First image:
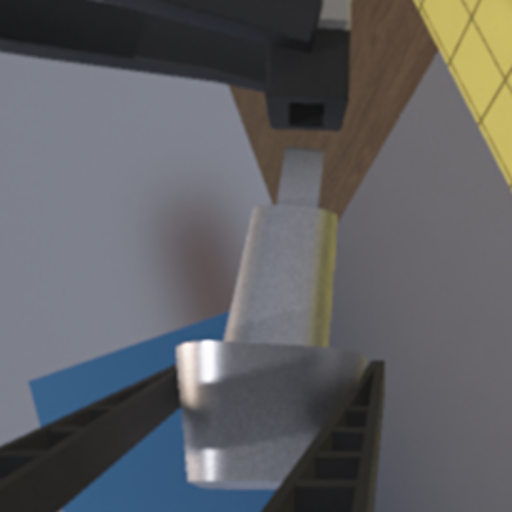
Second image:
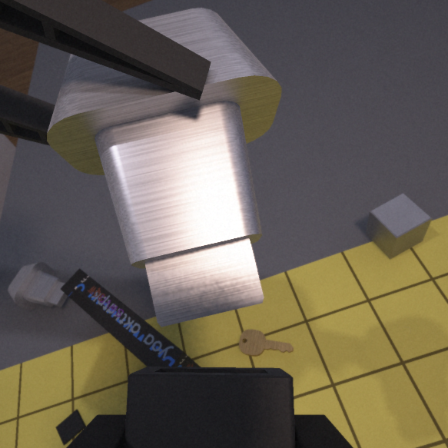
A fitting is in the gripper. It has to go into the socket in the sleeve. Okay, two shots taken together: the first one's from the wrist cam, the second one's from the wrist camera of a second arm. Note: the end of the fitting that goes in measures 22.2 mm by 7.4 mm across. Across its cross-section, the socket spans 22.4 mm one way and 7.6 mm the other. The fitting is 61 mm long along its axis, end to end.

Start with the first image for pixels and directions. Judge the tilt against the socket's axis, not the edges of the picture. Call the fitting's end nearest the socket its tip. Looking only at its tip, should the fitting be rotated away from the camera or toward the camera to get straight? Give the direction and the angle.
Toward the camera, 13°
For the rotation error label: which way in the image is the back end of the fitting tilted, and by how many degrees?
Left, 6°
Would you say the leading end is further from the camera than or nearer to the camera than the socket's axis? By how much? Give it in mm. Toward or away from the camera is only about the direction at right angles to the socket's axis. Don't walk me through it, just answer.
0.0 mm
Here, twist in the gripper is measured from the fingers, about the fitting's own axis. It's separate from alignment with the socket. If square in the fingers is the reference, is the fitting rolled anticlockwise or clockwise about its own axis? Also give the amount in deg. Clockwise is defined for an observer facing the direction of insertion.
Clockwise, 15°
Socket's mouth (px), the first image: (306, 115)
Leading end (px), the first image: (304, 168)
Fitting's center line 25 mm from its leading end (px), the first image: (287, 285)
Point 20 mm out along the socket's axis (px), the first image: (303, 208)
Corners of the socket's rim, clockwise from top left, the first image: (287, 102), (326, 103), (323, 127), (288, 126)
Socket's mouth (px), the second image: (211, 370)
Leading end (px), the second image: (212, 314)
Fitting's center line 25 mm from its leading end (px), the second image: (186, 202)
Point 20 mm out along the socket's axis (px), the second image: (212, 274)
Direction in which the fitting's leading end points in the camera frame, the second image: [0.23, 0.97, -0.11]
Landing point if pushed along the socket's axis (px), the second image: (211, 370)
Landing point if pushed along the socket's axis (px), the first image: (306, 115)
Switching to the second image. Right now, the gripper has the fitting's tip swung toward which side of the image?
Right
